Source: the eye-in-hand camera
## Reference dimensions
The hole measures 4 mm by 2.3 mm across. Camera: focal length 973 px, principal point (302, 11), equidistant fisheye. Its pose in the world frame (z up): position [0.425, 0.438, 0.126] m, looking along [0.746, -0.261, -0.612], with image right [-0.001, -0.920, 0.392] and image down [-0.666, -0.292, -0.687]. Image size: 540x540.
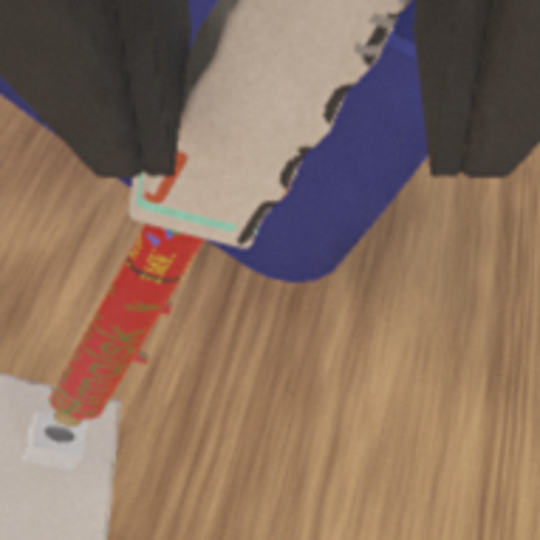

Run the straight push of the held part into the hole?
Yes. It's lined up and straight, so guide it straight in.
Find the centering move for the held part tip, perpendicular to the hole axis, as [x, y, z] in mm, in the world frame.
[-0.1, 0.0, 0.0]
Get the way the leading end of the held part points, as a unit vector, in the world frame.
[0.00, 0.00, -1.00]
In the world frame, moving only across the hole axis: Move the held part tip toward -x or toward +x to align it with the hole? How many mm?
0 mm
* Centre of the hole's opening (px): (59, 434)
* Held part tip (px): (67, 419)
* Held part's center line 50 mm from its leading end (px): (196, 195)
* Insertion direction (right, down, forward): [-0.39, 0.69, 0.61]
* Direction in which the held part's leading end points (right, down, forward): [-0.39, 0.69, 0.61]
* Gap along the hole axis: 5 mm
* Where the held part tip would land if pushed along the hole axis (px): (59, 433)
